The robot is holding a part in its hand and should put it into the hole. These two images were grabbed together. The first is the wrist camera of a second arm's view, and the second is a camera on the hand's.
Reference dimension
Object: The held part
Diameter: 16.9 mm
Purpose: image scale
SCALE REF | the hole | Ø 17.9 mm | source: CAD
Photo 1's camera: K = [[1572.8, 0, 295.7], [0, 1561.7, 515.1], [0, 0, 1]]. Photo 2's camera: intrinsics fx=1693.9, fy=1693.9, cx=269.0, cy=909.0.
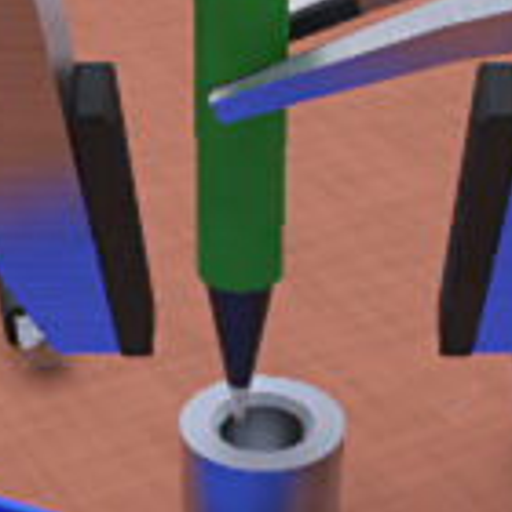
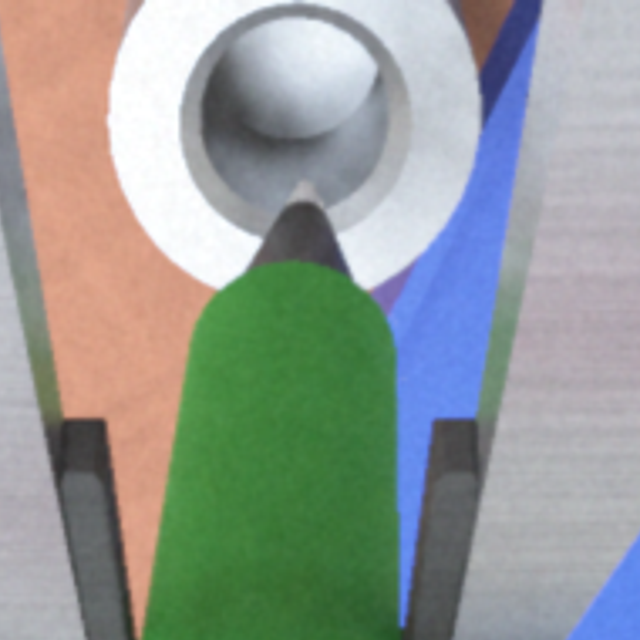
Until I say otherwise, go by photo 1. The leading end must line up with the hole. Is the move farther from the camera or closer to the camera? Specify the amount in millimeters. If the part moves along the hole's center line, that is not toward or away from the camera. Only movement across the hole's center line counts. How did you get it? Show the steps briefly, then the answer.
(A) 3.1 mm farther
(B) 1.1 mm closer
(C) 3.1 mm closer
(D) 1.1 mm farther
Photo 1: leading end at (239, 417), hole at (262, 421)
Photo 2: leading end at (305, 189), hole at (295, 128)
Let g be the gap along the axis, d the offset away from photo 1's camera, and s the offset to the right in photo 1
s ≈ -4.8 mm
In photo 1 it looks 0.9 mm out along the axis: 0.82 g + 0.58 d + 0.01 s = 0.9
In photo 2 it looks 0.9 mm across the axis (right is positive): -1.0 d + 0.05 s = 0.9
Solving: g = 2.0 mm, d = -1.1 mm
=> D
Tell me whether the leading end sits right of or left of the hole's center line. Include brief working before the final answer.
Leading end at (239, 417), hole at (262, 421)
Gap along the axis ≈ 1.9 mm
Pushed straight in, it lands at (239, 424)
Its miss has a component of 23.3 px left
Scale that way ≈ 4.81 px/mm
Offset = 23.3 / 4.81 = 4.8 mm
=> left
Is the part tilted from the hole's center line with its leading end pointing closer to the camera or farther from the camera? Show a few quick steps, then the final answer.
Leading end at (239, 417)
50 mm back along its center line: (240, 194)
If it were straight, that would be at (240, 199)
The difference has a component of 5.7 px farther from the camera
At about 2.46 px/mm, that's 5.7 / 2.46 = 2.3 mm
Its back end leans asin(2.3 / 50) = 3° that way, so its leading end points closer to the camera
=> closer
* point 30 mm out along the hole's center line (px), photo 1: (264, 297)
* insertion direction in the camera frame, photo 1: [-0.03, 0.78, 0.62]
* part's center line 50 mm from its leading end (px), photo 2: (284, 471)
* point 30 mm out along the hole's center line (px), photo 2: (298, 273)
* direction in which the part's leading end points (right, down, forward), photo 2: [0.05, -0.71, 0.70]
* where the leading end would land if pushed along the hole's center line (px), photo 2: (305, 181)
